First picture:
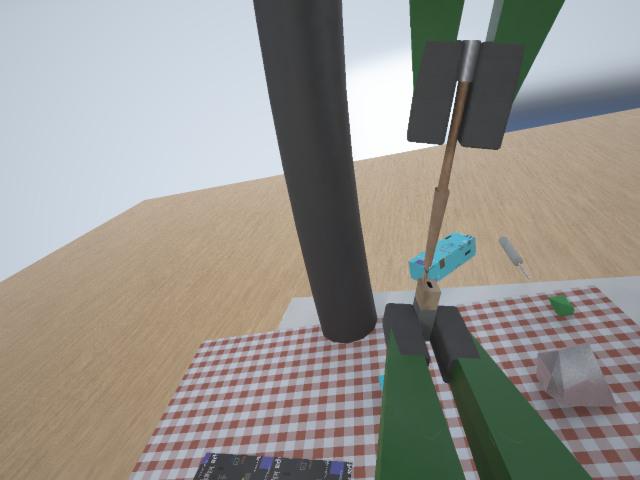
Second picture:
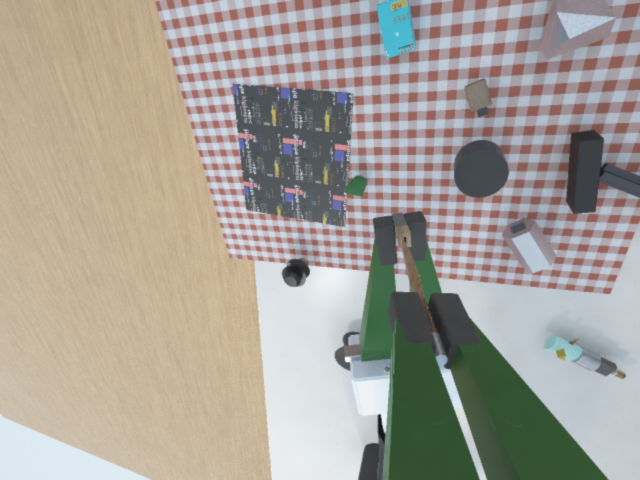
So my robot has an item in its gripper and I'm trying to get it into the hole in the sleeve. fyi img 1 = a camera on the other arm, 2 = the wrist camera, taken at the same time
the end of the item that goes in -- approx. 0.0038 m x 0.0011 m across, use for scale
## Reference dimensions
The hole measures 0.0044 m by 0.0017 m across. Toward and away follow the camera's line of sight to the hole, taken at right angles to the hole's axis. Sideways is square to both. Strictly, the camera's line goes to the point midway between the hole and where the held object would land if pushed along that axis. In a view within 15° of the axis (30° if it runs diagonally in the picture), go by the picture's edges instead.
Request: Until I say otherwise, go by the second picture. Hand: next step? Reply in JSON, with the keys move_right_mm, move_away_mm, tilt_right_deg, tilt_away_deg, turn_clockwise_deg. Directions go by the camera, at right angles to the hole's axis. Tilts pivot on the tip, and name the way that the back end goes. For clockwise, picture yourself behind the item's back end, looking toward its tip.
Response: {"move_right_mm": 1.3, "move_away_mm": 1.9, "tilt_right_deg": 1, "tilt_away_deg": 0, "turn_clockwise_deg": -12}
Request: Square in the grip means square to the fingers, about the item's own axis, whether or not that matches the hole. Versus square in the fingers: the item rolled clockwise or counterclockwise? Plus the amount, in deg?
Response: Hard to tell from this view: somewhere between 26 degrees clockwise and 5 degrees counterclockwise. A closer look or another angle would help.
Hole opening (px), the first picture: (429, 284)
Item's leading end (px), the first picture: (424, 281)
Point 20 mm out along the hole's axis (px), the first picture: (440, 236)
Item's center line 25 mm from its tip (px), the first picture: (436, 220)
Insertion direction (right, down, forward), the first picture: [-0.05, 0.89, 0.45]
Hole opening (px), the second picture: (405, 240)
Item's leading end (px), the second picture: (401, 238)
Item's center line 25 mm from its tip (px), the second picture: (410, 266)
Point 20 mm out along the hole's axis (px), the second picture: (412, 261)
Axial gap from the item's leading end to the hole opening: 0.0004 m
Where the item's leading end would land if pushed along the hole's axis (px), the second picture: (401, 238)
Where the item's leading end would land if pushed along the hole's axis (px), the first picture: (424, 282)
